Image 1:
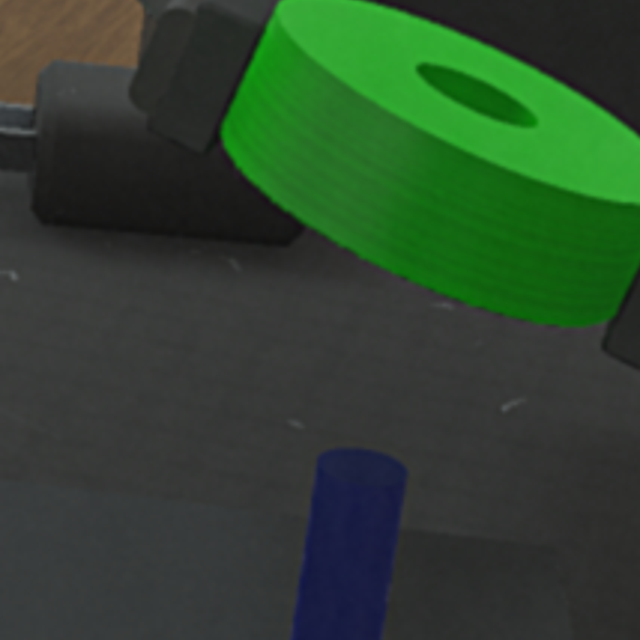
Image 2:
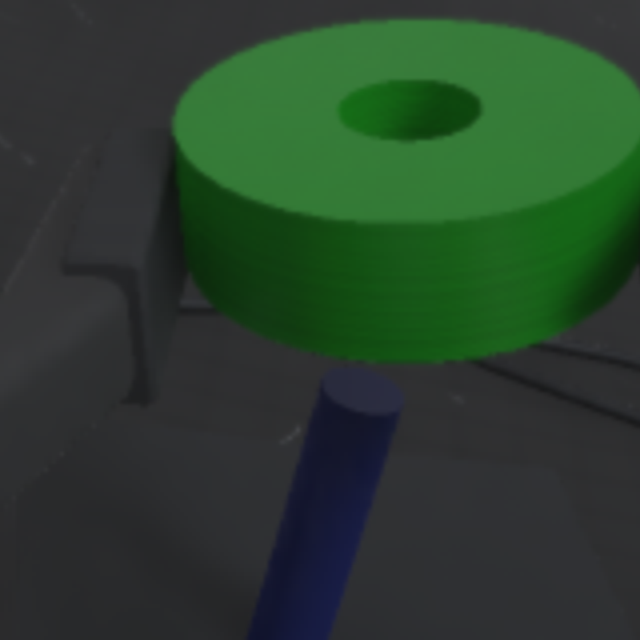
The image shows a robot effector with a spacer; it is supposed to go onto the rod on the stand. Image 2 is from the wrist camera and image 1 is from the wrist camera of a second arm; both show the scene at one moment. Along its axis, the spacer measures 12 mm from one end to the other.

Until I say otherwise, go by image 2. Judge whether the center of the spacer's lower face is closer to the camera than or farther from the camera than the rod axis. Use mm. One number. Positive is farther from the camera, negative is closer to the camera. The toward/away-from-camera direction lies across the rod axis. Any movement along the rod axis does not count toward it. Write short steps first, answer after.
Image 2: bottom at (412, 240), rod at (362, 390)
Image 1: bottom at (419, 217), rod at (362, 466)
Let g be the gap along the axis, d the offset away from image 2's camera, and s the offset to the right in image 2
s ≈ 0.4 mm
In image 2 it looks 12.9 mm out along the axis: 0.86 g + 0.5 d = 12.9
In image 1 it looks 21.6 mm out along the axis: 0.92 g - 0.38 d + 0.09 s = 21.6
Solving: g = 19.9 mm, d = -8.5 mm
=> -8.5

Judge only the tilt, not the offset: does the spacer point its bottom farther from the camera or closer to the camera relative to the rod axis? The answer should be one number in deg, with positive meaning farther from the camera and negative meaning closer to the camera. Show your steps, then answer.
If it were straight, the spacer would be seen about 65° from end-on
It's seen about 60° from end-on
Its rear end leans 65 - 60 = 5° closer to the camera, so its bottom points farther from the camera
=> 5

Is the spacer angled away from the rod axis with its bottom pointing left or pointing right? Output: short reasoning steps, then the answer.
Bottom at (412, 240)
10 mm back along its center line: (410, 131)
If it were straight, that would be at (444, 131)
The difference has a component of 32.9 px left
At about 12.6 px/mm, that's 32.9 / 12.6 = 2.6 mm
Its rear end leans asin(2.6 / 10) = 15° that way, so its bottom points right
=> Right

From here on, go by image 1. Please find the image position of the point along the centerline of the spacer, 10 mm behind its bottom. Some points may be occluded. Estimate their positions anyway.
(467, 115)

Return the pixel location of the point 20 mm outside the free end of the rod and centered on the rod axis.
(396, 245)

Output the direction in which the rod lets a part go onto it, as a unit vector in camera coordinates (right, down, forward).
[-0.13, 0.96, 0.24]

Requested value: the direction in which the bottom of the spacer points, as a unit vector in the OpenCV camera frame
[-0.41, 0.89, 0.21]

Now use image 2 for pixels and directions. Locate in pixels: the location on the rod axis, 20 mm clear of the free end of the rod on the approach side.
(419, 198)

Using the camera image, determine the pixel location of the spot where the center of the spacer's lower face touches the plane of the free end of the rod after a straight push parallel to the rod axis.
(353, 438)

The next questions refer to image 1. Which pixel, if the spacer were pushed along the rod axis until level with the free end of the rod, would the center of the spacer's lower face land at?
(386, 431)

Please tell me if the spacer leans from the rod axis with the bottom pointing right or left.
Left

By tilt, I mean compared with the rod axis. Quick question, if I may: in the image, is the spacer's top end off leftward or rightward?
It is off 16° rightward.
